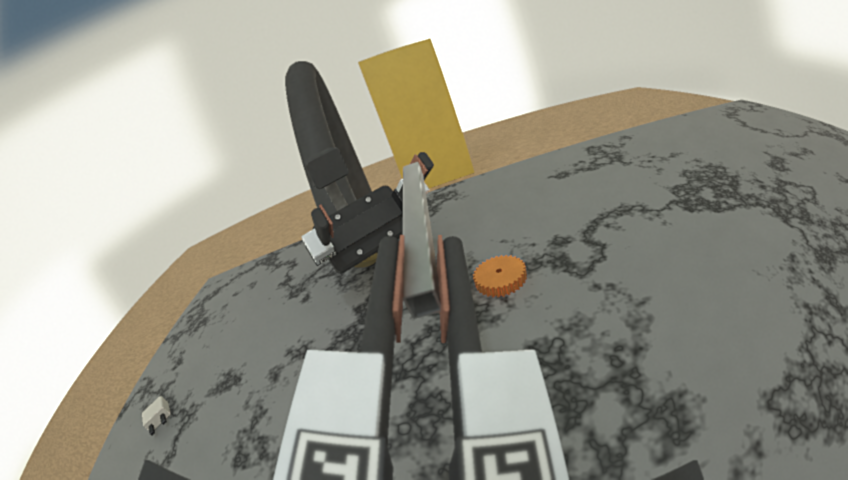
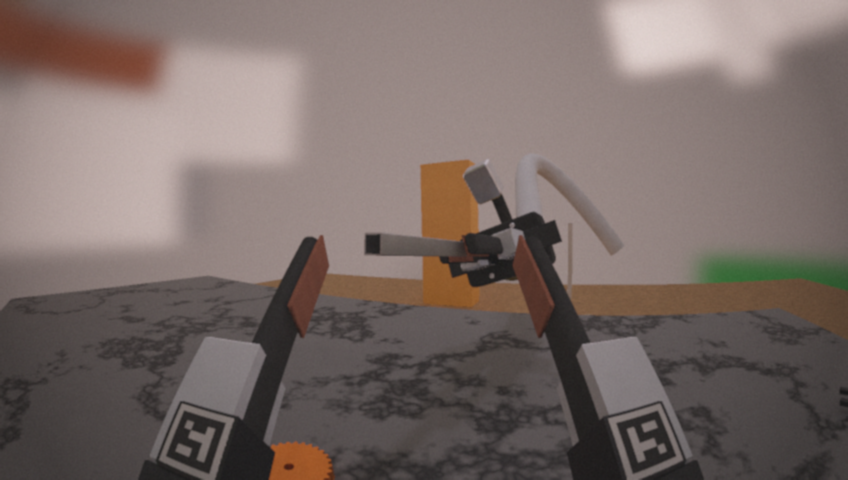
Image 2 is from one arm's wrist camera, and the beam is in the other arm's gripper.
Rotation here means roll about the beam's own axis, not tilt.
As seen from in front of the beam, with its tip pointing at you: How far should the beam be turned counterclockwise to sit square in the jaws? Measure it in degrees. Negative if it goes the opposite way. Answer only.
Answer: 19
